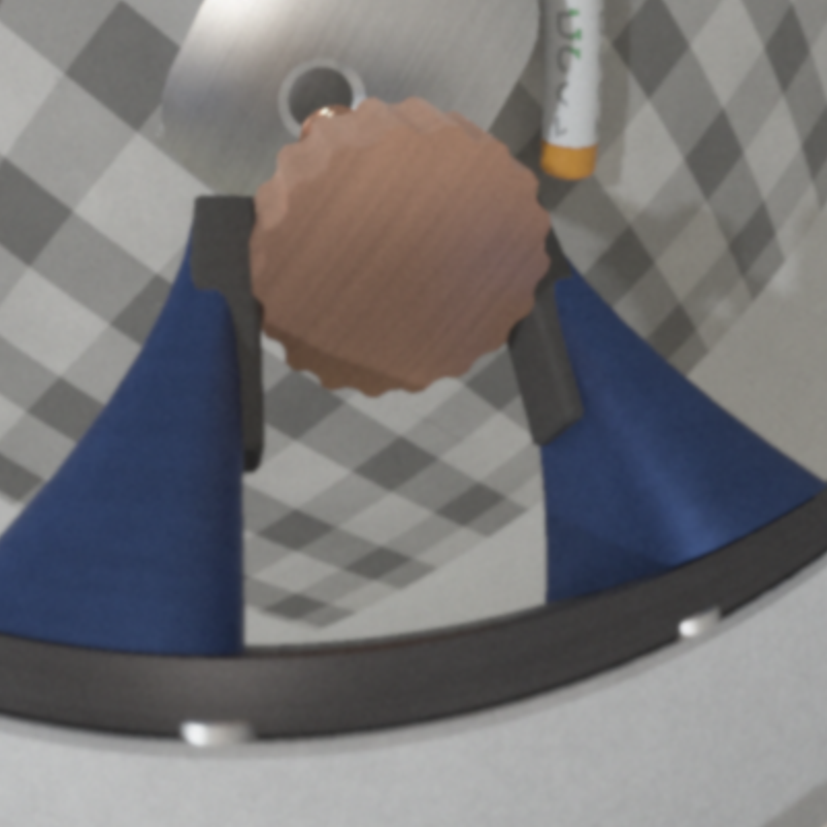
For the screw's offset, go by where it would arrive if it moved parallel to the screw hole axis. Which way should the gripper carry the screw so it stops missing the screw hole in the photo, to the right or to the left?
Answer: It should carry it to the right.

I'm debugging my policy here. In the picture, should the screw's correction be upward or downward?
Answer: Upward
